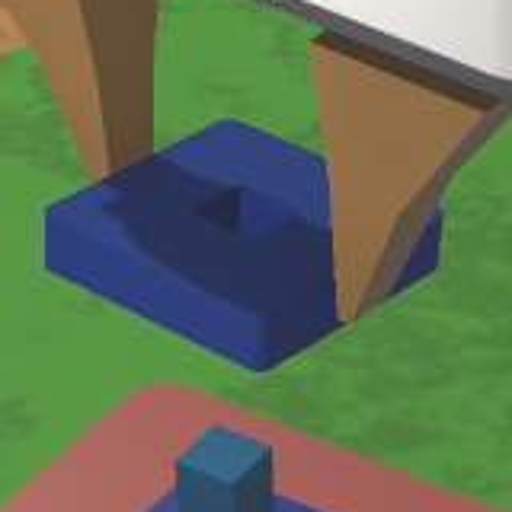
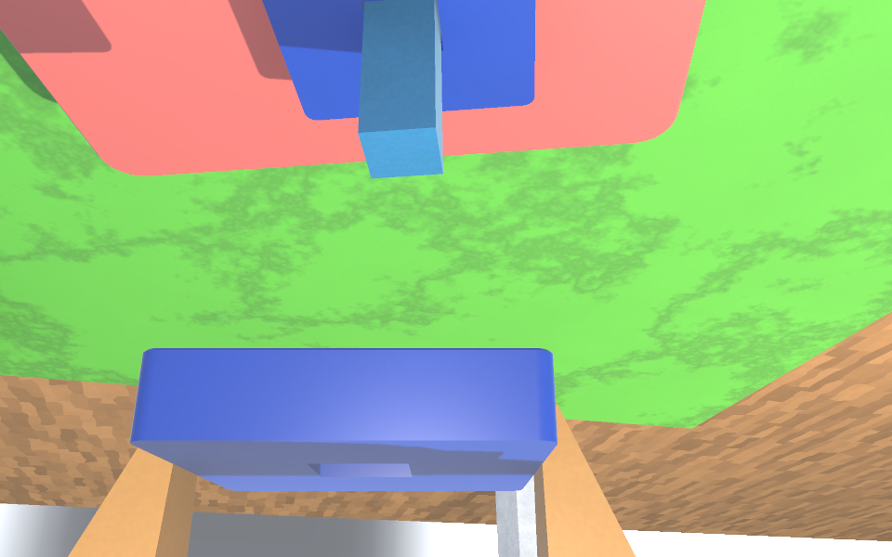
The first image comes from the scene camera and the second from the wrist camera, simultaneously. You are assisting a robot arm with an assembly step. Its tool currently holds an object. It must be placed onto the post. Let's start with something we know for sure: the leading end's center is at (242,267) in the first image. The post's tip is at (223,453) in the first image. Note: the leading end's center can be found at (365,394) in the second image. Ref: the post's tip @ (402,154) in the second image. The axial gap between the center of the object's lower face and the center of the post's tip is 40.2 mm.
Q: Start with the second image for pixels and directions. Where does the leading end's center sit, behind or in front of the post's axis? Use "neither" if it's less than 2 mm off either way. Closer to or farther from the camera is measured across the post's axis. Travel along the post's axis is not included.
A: Behind
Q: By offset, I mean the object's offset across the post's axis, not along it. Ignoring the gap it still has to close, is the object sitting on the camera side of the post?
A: No
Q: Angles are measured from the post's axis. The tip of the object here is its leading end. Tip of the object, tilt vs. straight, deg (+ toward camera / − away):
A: 7°
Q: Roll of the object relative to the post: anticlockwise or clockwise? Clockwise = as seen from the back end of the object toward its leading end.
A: Clockwise
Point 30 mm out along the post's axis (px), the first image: (215,313)
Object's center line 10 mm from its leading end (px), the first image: (245,213)
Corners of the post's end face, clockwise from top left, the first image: (174,460), (215,423), (272,446), (232,484)
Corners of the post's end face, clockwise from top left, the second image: (357,132), (435,127), (443,173), (371,178)
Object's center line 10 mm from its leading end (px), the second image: (362,468)
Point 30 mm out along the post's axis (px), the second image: (399,322)
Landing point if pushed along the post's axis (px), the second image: (374,162)
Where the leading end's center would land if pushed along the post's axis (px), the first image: (251,457)
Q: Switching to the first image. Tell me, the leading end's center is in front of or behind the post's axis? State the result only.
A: In front
